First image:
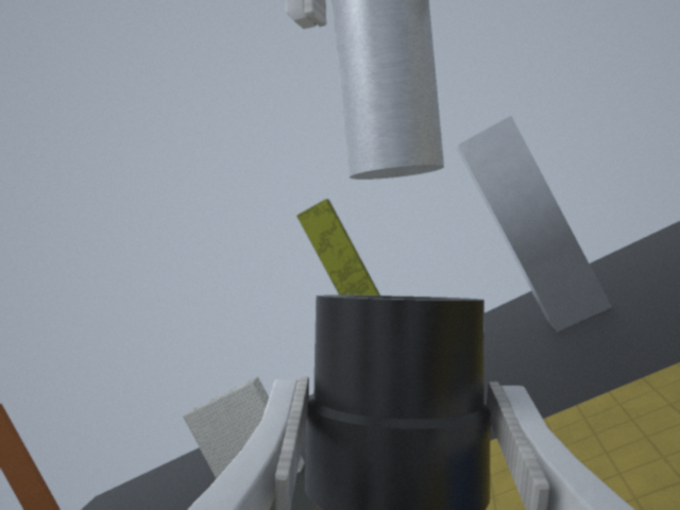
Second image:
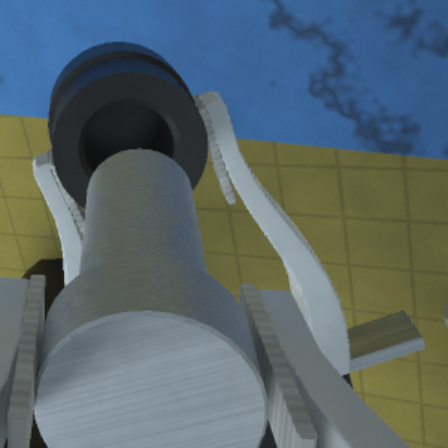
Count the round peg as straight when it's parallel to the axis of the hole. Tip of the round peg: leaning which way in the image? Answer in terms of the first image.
Right

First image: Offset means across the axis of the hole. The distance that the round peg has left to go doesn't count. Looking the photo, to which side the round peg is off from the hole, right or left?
Left

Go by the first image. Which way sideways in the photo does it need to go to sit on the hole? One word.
right

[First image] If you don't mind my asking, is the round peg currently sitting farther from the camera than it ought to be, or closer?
closer

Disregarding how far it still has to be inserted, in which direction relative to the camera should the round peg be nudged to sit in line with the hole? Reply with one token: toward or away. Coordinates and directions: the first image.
away

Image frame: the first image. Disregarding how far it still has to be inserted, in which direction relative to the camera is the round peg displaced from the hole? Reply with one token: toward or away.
toward

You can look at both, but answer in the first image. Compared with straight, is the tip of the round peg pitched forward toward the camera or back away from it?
The tip is pitched back away from the camera.
